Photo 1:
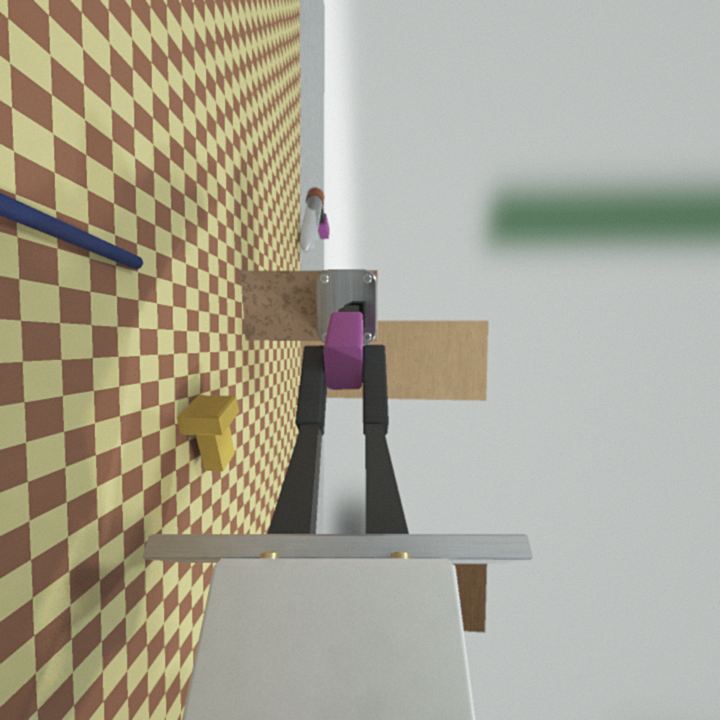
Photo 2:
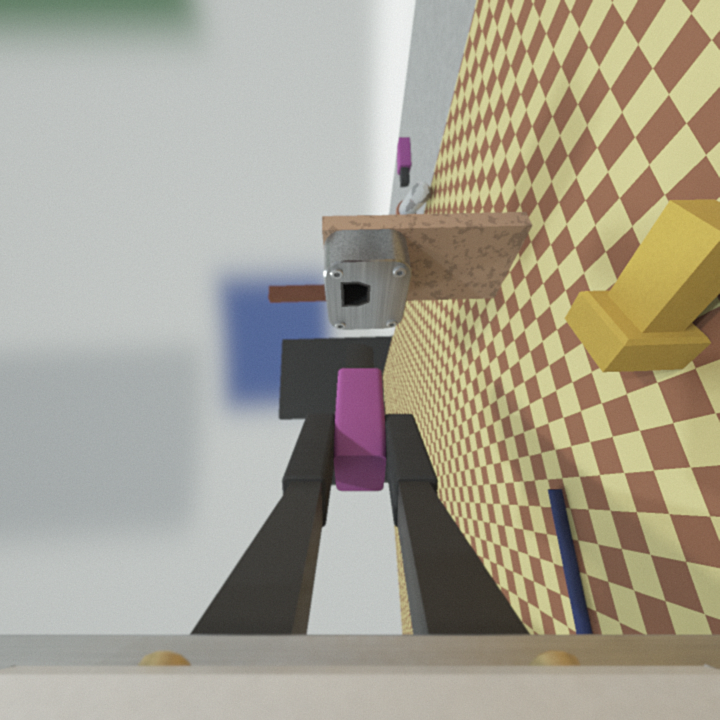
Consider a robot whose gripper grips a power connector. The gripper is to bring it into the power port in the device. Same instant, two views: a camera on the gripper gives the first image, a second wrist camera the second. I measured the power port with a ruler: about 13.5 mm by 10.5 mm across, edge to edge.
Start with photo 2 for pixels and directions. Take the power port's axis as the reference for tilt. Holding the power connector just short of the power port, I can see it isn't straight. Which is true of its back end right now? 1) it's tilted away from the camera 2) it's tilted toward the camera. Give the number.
2
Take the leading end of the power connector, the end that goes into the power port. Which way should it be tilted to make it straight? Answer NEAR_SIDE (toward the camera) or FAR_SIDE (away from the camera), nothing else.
NEAR_SIDE
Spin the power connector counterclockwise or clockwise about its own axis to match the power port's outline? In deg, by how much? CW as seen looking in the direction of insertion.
0 deg
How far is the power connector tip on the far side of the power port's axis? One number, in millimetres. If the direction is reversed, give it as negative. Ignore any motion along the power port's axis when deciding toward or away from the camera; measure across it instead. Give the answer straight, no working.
0.8
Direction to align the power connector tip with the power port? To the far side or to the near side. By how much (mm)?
Near side, 0.8 mm
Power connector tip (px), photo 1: (348, 317)
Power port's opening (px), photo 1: (354, 314)
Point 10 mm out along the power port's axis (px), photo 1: (353, 315)
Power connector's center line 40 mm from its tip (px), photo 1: (344, 355)
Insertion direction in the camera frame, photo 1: [0.06, -0.21, 0.98]
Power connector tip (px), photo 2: (360, 356)
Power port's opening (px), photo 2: (355, 294)
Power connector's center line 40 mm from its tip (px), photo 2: (360, 443)
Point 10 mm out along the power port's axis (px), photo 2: (356, 312)
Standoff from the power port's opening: 31.1 mm
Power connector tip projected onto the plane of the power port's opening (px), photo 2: (356, 295)
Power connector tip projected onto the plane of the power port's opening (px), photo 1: (353, 313)
